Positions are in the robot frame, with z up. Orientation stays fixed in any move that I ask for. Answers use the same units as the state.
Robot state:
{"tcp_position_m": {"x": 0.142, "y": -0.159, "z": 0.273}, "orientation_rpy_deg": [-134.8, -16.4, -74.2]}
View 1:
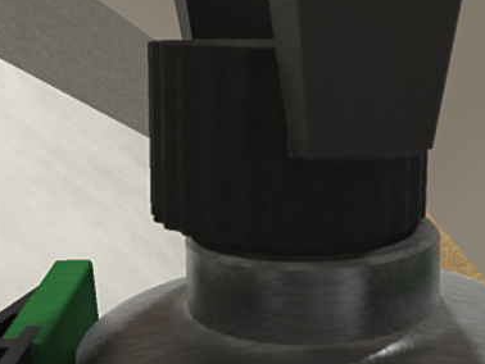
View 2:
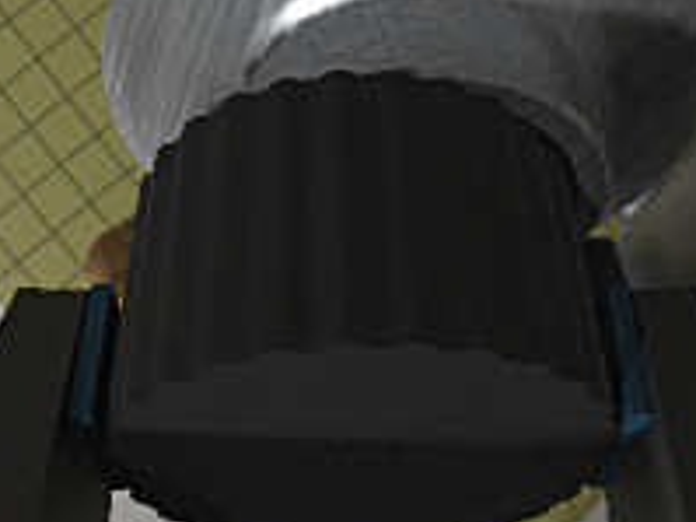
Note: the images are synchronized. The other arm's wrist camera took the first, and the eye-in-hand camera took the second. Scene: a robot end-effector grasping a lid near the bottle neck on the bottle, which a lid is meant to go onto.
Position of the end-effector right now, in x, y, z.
{"x": 0.142, "y": -0.159, "z": 0.273}
